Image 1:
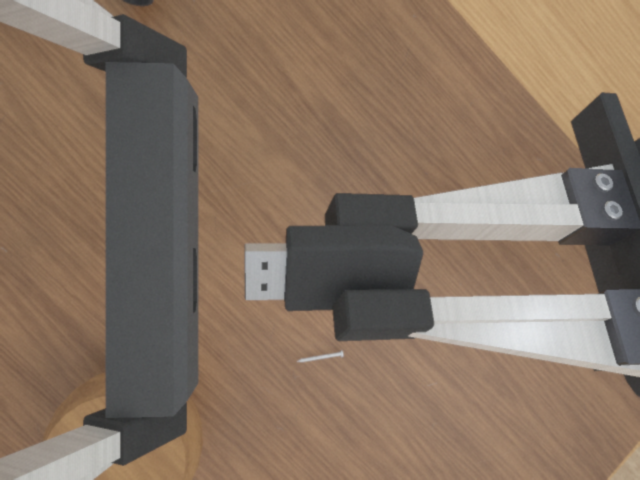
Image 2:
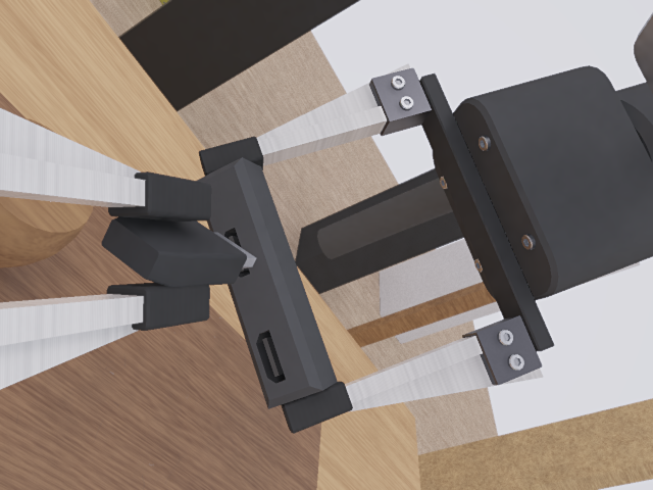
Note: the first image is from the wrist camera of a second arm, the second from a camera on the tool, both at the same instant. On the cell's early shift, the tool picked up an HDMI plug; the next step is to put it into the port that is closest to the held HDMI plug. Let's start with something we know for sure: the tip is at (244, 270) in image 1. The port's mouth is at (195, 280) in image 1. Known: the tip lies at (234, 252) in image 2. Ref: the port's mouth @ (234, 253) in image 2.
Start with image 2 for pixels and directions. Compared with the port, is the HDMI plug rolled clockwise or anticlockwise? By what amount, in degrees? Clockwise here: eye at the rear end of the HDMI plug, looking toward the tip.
38 deg anticlockwise
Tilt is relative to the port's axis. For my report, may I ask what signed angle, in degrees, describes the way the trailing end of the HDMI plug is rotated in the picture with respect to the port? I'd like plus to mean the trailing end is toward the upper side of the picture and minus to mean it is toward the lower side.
-2°
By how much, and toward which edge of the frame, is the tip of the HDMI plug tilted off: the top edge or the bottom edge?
2° toward the top edge
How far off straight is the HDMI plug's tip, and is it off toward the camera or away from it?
4°, toward the camera
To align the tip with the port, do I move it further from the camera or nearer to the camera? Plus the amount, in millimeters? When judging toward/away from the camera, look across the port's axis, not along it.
6.2 mm further
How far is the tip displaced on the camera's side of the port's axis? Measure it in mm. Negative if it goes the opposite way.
6.2
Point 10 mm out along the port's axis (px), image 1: (239, 279)
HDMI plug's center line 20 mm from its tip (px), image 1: (334, 268)
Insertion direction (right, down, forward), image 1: [-1.00, 0.00, -0.06]
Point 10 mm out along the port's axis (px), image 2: (217, 251)
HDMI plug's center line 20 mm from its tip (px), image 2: (187, 250)
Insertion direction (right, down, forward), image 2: [0.32, 0.07, 0.95]
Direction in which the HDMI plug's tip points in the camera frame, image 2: [0.39, 0.03, 0.92]
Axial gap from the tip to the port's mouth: 11.7 mm
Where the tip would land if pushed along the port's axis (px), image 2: (253, 254)
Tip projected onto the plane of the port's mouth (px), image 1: (190, 270)
